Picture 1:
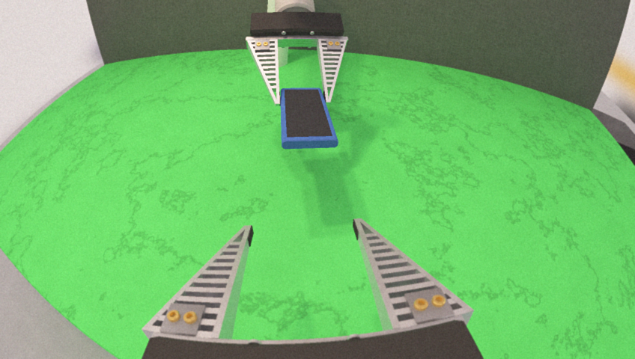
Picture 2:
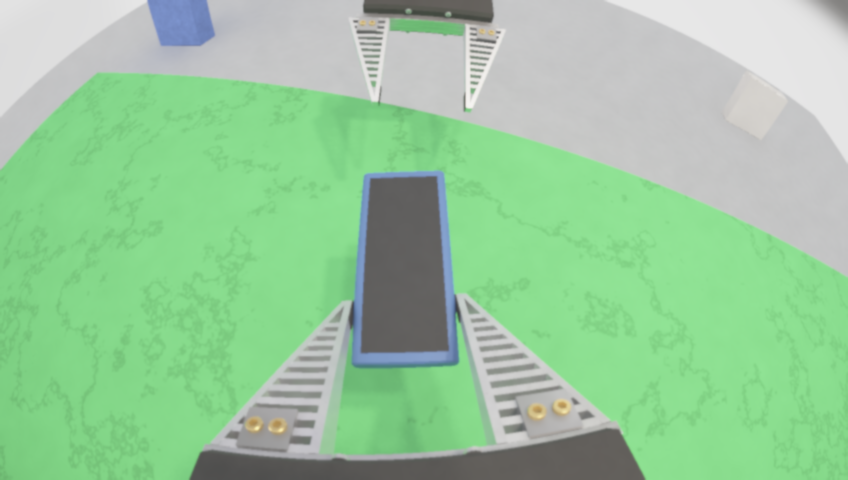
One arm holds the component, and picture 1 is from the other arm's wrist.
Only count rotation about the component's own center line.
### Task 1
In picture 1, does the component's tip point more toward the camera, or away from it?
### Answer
toward
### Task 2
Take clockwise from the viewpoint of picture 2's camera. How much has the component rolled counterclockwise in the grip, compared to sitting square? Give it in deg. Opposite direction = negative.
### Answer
0
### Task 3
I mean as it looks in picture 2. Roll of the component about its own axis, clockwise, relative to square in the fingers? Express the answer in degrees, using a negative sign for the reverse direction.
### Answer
0
